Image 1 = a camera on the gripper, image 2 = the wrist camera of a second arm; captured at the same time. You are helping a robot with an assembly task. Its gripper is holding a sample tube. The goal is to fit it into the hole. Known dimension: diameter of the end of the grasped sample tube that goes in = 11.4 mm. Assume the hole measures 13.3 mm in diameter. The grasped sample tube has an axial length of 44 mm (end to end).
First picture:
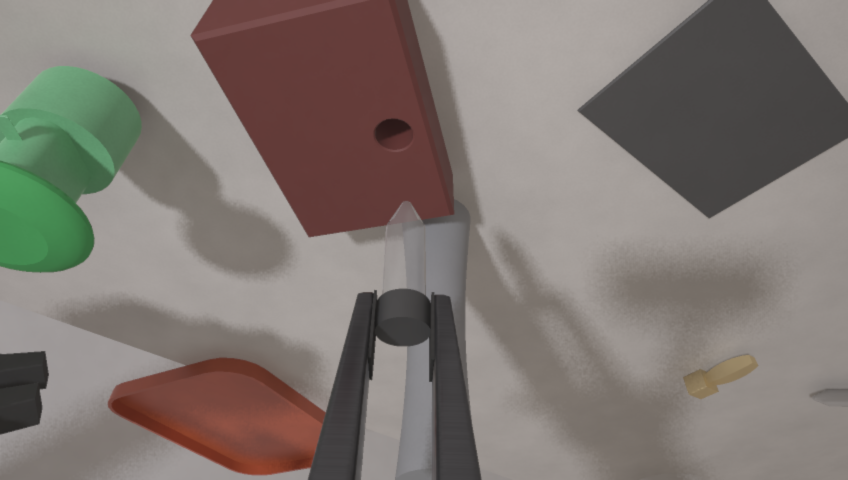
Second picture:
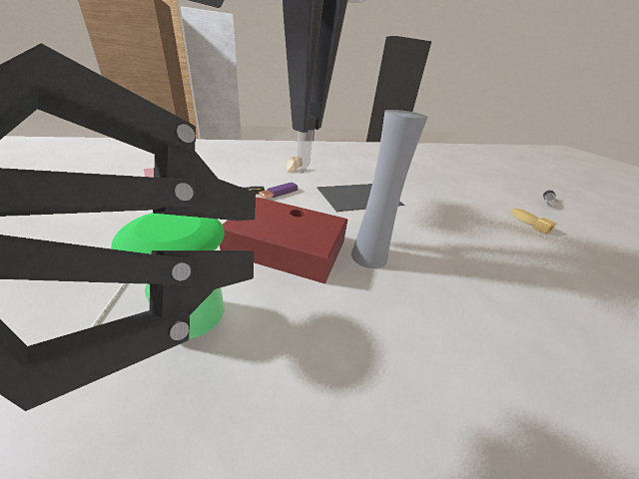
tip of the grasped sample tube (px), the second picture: (302, 173)
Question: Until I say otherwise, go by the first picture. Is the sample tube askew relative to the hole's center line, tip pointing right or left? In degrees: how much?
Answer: left, 1°
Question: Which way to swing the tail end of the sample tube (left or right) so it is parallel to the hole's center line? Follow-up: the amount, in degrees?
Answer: left, 1°
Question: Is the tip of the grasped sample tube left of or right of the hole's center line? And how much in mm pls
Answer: right, 5 mm
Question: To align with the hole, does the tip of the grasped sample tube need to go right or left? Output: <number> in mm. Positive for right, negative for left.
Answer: -5
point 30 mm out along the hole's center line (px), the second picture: (299, 181)
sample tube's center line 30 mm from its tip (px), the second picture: (305, 136)
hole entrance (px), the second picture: (297, 212)
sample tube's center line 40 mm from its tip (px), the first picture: (403, 317)
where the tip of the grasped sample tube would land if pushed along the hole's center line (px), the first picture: (410, 132)
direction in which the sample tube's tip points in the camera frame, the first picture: [0.00, -0.74, 0.67]
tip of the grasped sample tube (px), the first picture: (406, 204)
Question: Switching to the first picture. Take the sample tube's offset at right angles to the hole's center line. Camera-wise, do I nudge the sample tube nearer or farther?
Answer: farther
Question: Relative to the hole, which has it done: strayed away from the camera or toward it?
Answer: toward
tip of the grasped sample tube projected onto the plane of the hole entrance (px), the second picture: (299, 210)
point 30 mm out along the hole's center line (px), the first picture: (389, 194)
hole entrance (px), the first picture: (394, 135)
